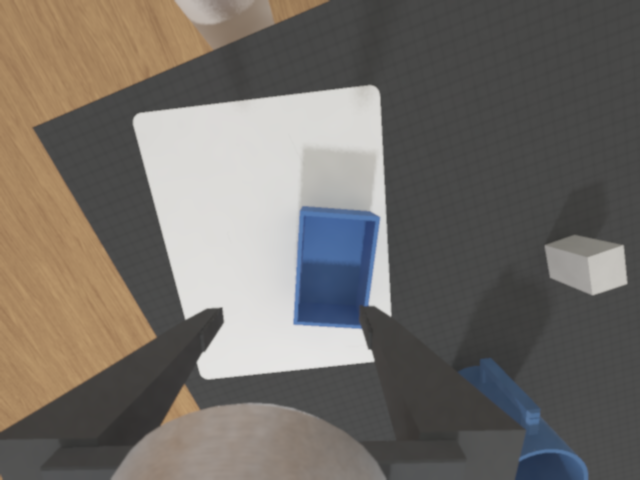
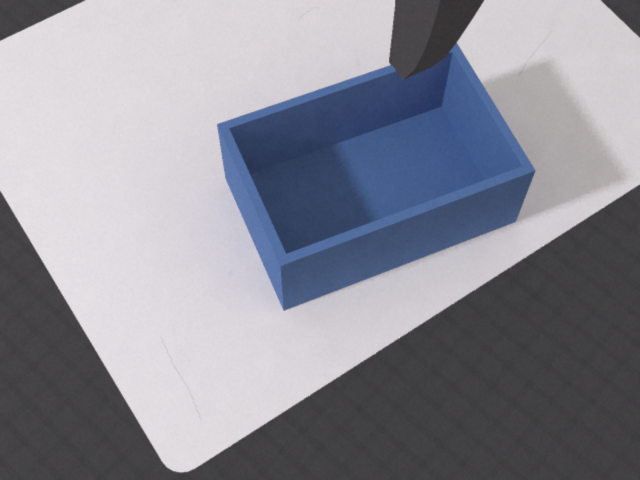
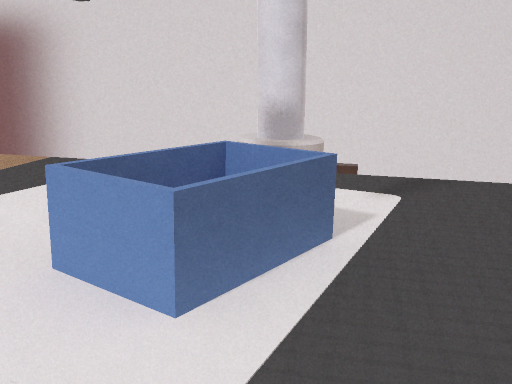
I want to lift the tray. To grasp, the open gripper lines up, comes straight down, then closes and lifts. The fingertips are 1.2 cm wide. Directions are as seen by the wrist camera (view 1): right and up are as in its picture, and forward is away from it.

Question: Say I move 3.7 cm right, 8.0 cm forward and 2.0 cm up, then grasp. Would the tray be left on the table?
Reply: No

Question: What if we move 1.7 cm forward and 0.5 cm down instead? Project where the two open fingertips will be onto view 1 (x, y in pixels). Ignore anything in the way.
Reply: (233, 314) and (355, 312)

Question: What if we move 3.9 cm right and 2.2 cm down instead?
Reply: (283, 348) and (418, 346)

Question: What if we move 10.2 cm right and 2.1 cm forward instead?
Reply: (373, 305) and (492, 304)

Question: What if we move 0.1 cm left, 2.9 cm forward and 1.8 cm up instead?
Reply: (236, 279) and (351, 278)
